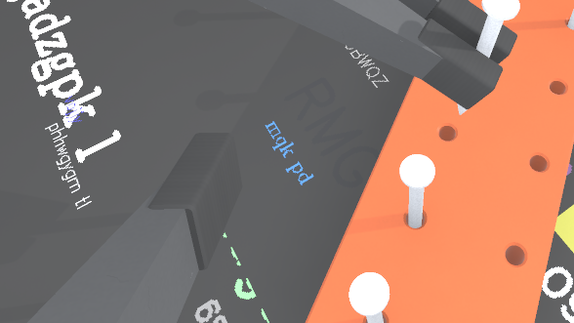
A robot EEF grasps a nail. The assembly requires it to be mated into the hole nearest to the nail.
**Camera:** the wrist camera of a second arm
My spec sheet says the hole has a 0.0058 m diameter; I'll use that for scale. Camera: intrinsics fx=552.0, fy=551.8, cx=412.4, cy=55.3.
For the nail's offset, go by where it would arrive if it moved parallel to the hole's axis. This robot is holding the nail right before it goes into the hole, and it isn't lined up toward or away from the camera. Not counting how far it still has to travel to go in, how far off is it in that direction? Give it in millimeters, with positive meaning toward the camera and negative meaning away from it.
+0.8 mm
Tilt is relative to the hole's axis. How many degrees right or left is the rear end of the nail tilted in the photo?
6° right.
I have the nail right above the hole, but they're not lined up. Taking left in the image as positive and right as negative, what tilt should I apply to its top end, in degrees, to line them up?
6°
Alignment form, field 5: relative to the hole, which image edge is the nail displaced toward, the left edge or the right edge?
Right edge
